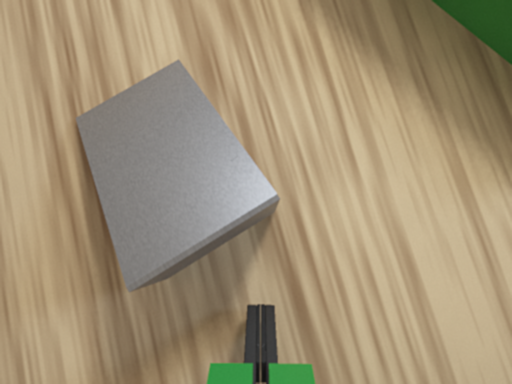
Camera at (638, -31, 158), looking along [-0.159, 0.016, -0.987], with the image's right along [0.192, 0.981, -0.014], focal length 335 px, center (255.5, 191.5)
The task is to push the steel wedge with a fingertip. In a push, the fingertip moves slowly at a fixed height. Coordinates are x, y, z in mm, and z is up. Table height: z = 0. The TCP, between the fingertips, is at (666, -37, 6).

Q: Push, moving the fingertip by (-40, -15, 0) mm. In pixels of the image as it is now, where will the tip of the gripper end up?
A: (211, 229)

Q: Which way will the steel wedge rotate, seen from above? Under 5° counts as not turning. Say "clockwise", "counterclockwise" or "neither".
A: neither
